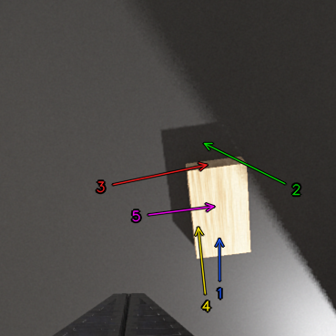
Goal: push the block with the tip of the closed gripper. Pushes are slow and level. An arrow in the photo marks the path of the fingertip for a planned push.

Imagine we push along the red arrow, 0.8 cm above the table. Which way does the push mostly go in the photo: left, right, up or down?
right

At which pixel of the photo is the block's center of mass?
[218, 208]

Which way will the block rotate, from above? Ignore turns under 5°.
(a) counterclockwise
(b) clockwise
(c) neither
b
